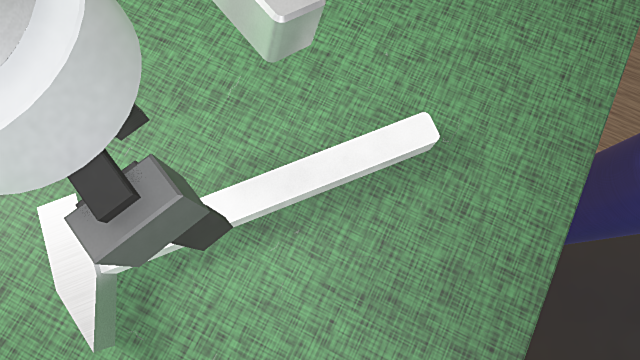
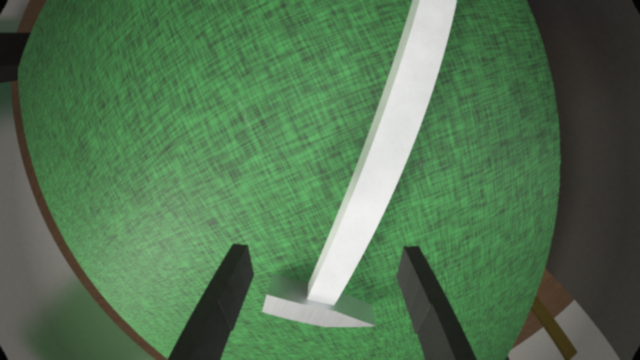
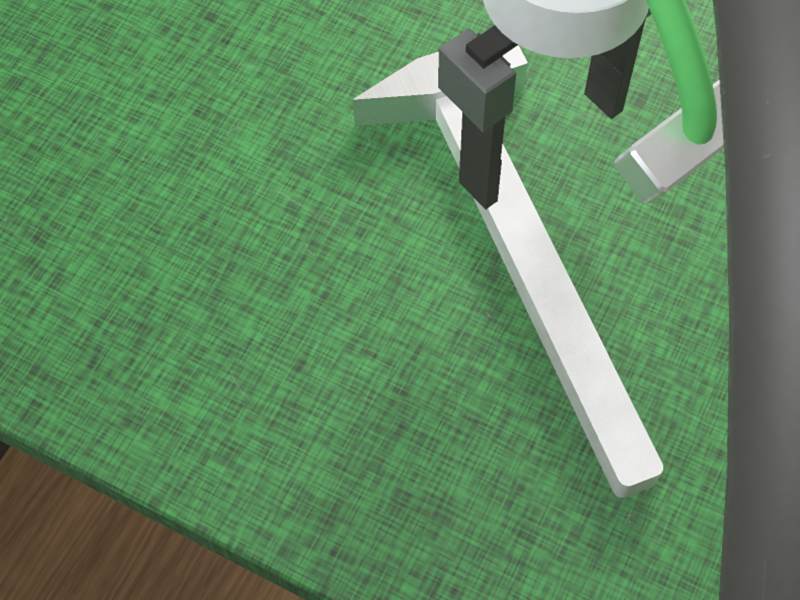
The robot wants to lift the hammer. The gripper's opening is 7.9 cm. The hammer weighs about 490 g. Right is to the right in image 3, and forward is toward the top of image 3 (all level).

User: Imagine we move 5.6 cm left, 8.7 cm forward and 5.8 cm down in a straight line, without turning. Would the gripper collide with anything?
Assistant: Yes.
